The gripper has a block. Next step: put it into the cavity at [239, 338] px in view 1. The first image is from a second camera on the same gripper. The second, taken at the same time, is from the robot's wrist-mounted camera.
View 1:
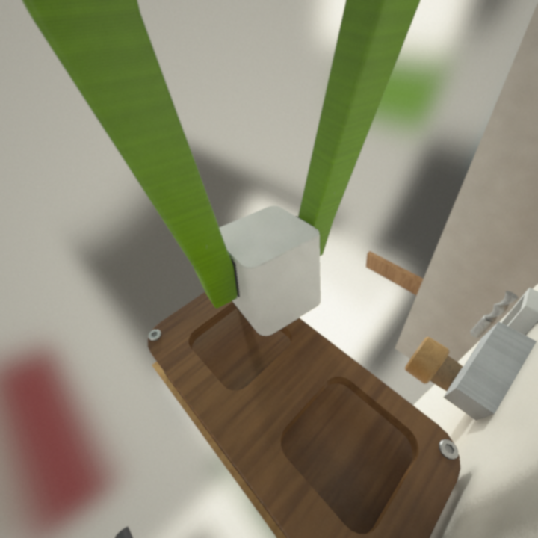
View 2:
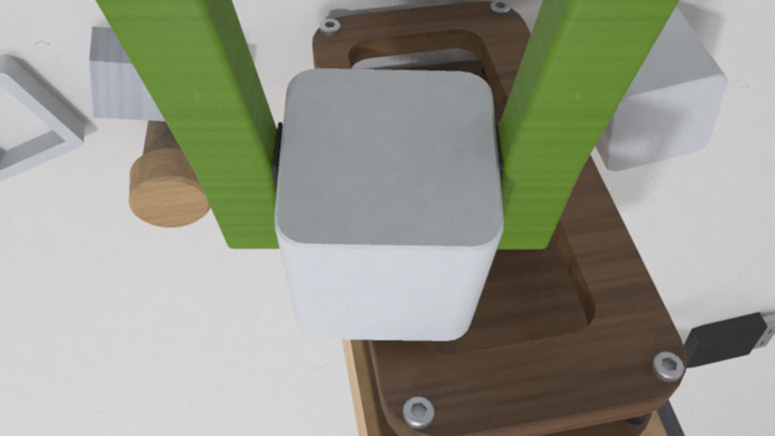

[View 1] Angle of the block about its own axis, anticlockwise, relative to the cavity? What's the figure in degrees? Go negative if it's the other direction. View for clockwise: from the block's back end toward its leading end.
-11
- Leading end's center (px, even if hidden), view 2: (383, 260)
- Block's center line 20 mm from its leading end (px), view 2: (386, 205)
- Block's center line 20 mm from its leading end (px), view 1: (268, 264)
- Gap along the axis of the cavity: 0.8 cm
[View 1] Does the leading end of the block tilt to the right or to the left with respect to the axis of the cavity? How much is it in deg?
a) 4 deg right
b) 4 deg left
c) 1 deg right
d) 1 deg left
a
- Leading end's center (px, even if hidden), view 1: (274, 298)
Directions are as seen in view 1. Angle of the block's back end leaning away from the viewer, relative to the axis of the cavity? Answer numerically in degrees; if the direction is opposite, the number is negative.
6
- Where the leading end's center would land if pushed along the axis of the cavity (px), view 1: (275, 309)
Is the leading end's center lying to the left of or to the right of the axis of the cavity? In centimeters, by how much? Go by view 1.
1.7 cm right
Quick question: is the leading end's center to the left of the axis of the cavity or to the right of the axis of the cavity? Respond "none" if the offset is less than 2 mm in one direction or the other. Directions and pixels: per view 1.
Right
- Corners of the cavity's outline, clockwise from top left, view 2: (385, 209), (545, 185), (605, 327), (422, 359)
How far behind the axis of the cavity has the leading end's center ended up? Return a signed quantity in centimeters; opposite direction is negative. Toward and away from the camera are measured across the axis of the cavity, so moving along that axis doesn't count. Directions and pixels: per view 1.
1.3
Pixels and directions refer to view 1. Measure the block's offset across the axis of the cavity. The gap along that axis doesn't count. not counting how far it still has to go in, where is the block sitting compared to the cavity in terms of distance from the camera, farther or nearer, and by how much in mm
farther, 13 mm
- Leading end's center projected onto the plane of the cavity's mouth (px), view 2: (383, 282)
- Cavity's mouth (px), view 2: (489, 265)
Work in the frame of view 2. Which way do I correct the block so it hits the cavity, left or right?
right
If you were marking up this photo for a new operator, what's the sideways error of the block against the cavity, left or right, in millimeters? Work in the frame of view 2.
Left, 20 mm
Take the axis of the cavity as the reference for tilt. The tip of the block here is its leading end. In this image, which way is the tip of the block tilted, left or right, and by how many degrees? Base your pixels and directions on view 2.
Left, 2 degrees
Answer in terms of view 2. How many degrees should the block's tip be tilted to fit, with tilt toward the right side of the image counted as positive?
2°
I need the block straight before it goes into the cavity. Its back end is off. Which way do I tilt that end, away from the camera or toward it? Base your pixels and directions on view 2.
Away from the camera.
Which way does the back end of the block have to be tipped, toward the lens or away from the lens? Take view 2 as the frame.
Away from the lens
